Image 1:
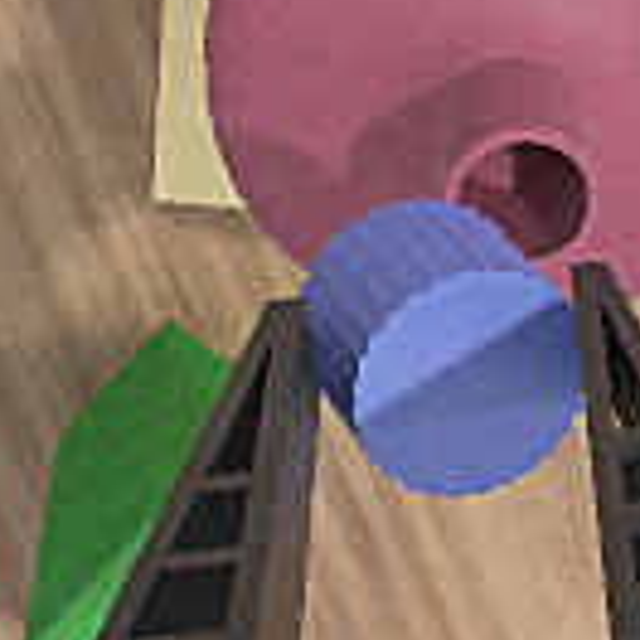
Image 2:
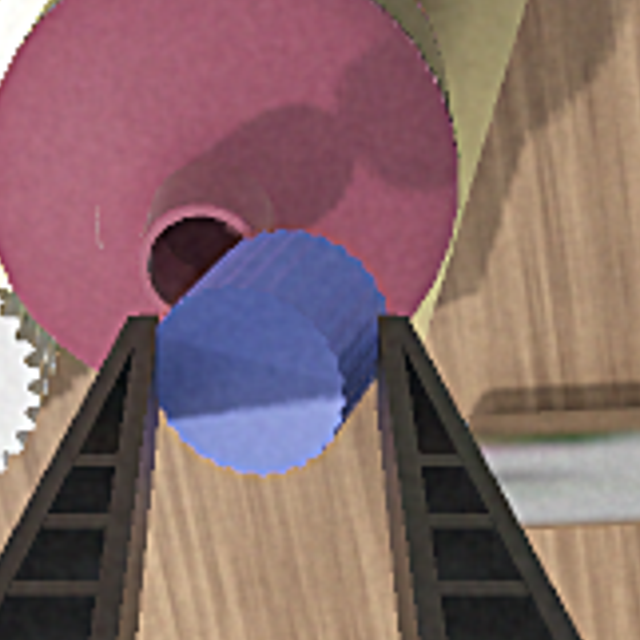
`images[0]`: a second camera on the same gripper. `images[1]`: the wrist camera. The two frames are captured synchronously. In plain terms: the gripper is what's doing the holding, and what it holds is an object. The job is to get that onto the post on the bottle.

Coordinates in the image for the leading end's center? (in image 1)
[409, 308]
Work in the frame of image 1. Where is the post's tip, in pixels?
[523, 202]
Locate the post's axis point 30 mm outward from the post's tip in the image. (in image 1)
[557, 398]
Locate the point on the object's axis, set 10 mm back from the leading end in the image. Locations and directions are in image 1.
[455, 364]
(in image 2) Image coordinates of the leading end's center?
[297, 320]
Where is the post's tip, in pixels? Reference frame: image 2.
[201, 267]
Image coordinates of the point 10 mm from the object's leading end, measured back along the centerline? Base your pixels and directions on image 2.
[259, 364]
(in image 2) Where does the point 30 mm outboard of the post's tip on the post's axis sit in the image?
[175, 392]
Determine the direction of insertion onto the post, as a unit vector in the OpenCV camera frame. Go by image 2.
[0.04, -0.39, 0.92]
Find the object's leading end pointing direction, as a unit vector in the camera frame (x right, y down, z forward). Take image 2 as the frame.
[0.34, -0.39, 0.86]
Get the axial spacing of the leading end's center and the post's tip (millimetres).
14.2
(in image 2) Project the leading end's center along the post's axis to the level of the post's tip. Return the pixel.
[301, 266]
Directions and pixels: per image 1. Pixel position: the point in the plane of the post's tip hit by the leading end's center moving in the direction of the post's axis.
[403, 221]
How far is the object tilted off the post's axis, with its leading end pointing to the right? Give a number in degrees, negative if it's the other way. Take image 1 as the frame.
-17
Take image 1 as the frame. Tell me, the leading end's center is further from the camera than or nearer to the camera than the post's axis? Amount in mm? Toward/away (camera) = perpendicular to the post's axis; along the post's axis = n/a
0.4 mm further
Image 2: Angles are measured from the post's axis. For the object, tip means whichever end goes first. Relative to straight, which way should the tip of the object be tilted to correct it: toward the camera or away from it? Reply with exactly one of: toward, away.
away
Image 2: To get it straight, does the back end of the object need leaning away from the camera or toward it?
Toward the camera
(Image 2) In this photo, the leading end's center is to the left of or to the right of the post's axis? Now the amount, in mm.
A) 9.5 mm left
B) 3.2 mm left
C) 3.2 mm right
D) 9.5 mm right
D
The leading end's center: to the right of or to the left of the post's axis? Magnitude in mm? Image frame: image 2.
9.5 mm right
